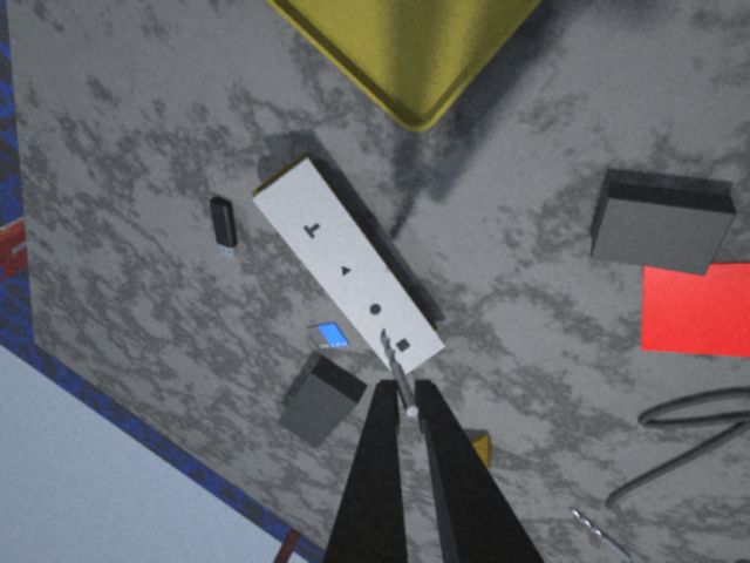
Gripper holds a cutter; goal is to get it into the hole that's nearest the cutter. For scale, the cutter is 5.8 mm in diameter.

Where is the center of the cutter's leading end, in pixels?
[383, 333]
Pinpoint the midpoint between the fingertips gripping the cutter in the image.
[405, 386]
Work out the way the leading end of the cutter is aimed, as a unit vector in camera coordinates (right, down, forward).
[-0.14, -0.31, 0.94]
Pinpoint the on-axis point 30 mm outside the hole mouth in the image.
[382, 328]
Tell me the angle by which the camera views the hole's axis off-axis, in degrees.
23 degrees
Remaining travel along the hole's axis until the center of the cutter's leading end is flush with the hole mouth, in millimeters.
34.5 mm
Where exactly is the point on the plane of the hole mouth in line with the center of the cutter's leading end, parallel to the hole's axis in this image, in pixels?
[374, 310]
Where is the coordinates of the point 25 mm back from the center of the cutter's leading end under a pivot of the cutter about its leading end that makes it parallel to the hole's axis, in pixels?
[390, 353]
